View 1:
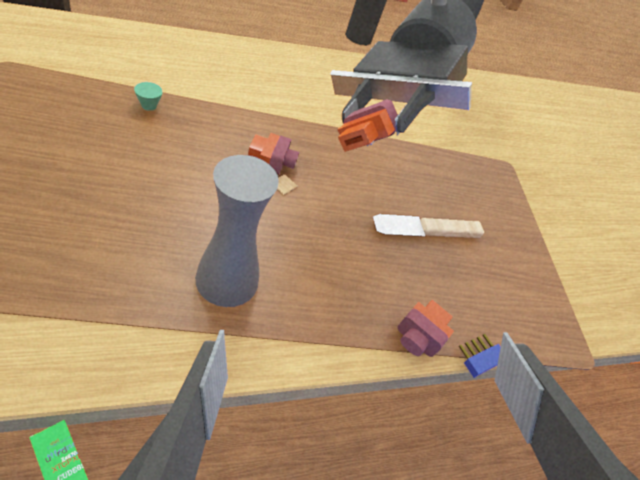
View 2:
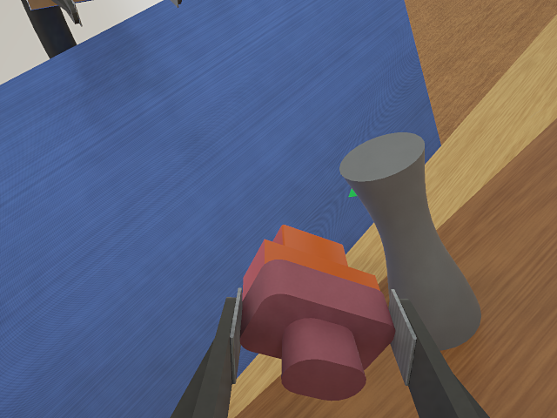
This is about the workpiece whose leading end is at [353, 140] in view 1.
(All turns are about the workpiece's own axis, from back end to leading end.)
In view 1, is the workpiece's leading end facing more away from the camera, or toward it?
Toward
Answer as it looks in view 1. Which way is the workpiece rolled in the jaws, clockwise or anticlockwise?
Anticlockwise
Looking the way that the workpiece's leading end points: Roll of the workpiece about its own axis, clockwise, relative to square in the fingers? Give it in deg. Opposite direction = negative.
24
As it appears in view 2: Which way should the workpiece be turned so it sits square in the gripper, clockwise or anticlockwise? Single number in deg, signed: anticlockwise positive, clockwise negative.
24
